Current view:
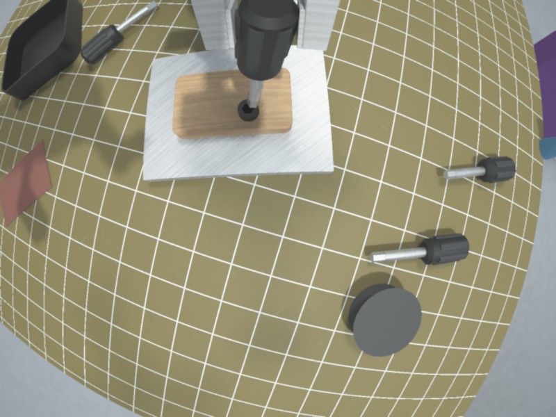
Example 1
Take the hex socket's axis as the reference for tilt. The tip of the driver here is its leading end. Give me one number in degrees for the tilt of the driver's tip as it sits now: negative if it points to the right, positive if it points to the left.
+8.1°

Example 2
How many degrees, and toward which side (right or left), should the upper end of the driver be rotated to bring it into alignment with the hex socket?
8.1° to the left

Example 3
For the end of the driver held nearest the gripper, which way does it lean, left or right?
right

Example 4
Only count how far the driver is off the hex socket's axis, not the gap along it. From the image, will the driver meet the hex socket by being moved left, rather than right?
Yes
